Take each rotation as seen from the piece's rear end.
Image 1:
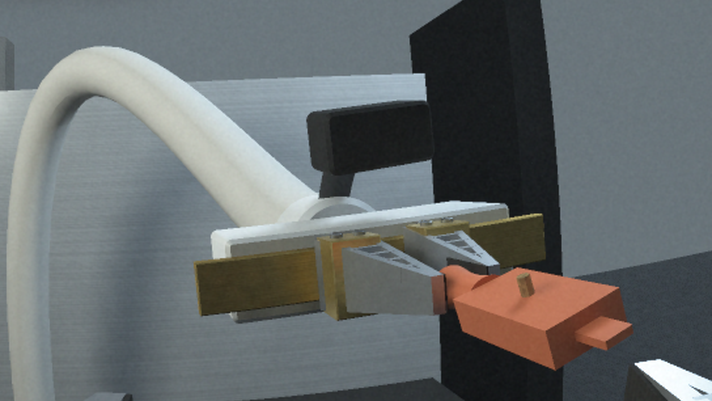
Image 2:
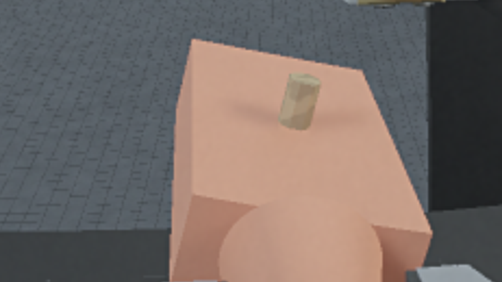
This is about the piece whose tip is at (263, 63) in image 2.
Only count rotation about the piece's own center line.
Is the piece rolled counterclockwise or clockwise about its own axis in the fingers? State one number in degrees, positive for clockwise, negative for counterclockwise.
14.2
